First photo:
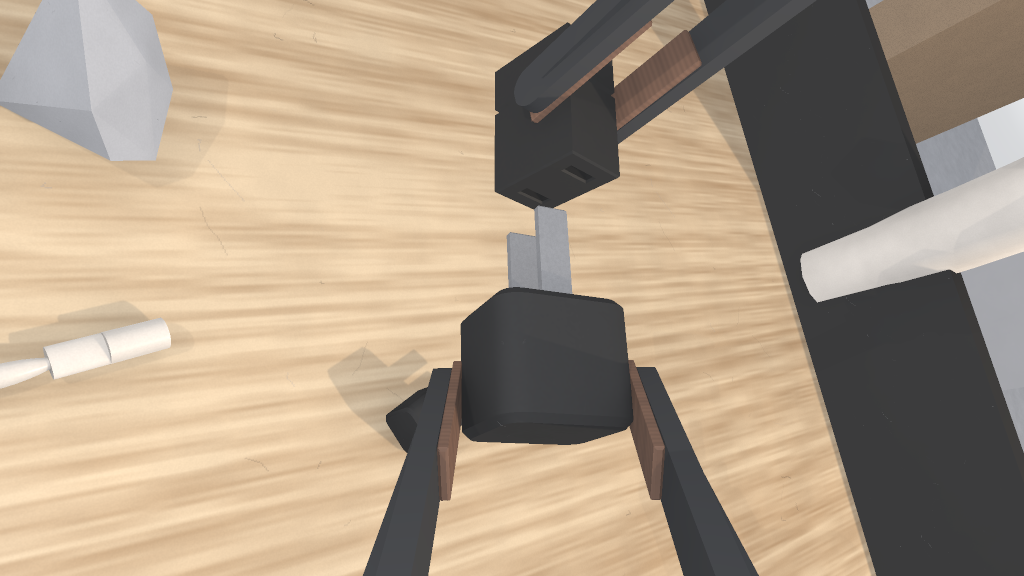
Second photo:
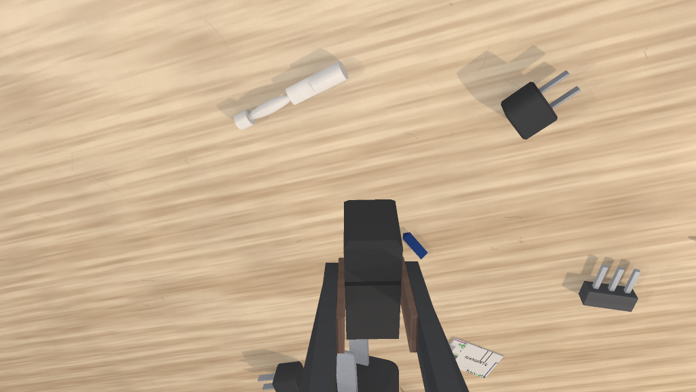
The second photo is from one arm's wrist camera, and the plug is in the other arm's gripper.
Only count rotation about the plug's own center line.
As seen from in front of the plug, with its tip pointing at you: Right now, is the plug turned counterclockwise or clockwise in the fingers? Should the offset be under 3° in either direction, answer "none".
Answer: Counterclockwise
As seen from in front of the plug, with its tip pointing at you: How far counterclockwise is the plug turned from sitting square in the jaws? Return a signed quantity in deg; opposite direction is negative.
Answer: 25.6
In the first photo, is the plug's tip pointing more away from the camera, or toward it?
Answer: Away
